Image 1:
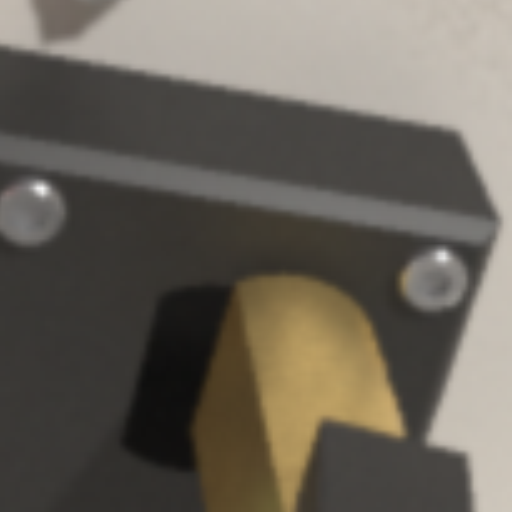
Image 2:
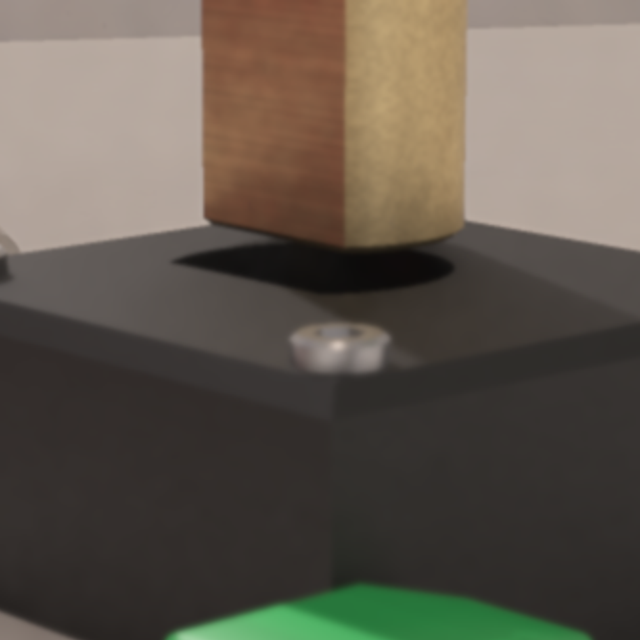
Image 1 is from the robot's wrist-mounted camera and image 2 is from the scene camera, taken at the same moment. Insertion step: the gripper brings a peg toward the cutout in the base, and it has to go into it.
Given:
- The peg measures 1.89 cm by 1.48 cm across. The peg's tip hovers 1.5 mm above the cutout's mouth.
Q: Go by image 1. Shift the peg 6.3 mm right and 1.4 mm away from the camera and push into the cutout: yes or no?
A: No. That move goes the wrong way. Move the peg 6.3 mm left and 1.4 mm away from the camera. Then push it straight in.
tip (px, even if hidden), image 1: [271, 363]
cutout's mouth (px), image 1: [203, 380]
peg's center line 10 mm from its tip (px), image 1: [286, 426]
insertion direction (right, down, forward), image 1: [-0.15, -0.46, 0.88]
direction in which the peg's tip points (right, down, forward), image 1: [-0.15, -0.46, 0.88]
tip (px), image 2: [330, 230]
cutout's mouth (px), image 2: [309, 267]
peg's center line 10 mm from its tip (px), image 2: [330, 89]
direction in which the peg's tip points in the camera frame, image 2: [0.01, 0.96, 0.26]
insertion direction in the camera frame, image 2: [0.01, 0.97, 0.26]
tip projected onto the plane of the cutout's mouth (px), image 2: [330, 251]
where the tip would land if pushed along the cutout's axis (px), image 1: [269, 354]
